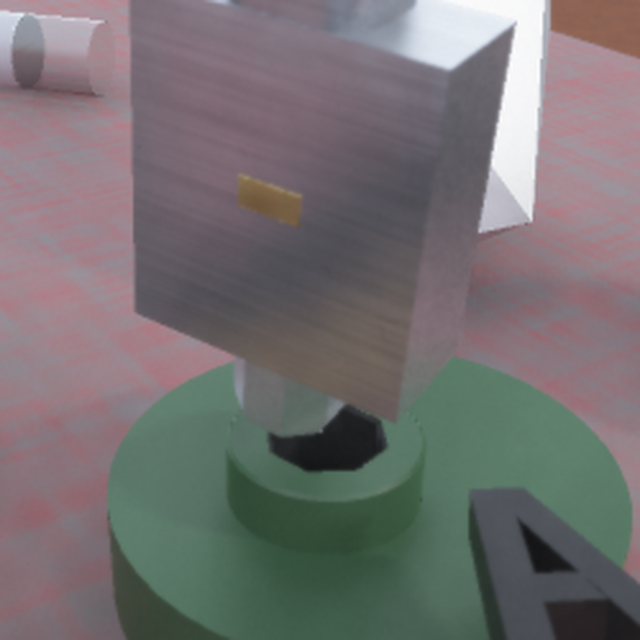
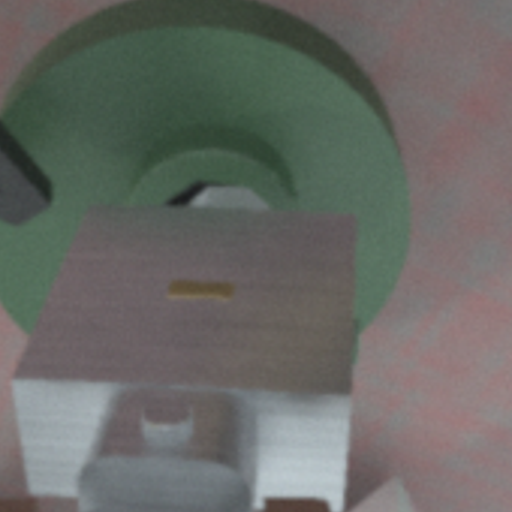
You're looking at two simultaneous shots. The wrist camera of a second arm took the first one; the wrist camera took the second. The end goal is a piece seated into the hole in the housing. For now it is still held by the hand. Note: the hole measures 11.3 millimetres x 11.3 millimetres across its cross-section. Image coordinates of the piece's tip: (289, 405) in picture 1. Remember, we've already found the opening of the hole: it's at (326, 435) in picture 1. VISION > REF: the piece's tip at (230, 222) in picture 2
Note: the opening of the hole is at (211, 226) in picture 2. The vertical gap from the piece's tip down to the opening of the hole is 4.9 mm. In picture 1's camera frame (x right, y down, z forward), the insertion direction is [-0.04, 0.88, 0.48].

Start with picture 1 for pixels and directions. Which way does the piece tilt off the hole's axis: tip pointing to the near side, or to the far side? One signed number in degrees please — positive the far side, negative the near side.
6
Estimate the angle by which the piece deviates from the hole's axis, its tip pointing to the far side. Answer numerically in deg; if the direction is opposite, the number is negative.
6
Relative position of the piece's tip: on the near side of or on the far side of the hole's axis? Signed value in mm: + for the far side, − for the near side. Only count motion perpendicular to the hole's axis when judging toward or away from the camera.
-2.0
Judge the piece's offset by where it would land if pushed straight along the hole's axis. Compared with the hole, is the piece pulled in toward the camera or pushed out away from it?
Pulled in
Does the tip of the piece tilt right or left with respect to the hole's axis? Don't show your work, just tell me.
Left
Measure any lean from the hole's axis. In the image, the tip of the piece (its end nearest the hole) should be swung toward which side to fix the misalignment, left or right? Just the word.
right
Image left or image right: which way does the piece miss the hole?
Image left
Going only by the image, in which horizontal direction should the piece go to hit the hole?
Rightward
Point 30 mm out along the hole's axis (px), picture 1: (337, 163)
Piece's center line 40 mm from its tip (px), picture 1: (320, 17)
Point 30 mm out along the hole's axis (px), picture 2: (204, 384)
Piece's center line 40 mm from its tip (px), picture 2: (183, 435)
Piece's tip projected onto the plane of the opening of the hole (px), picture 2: (231, 201)
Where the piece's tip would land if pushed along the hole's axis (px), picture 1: (288, 445)
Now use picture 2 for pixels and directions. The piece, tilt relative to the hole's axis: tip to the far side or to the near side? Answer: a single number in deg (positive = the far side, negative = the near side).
4
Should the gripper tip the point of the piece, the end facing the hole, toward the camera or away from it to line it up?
Toward the camera
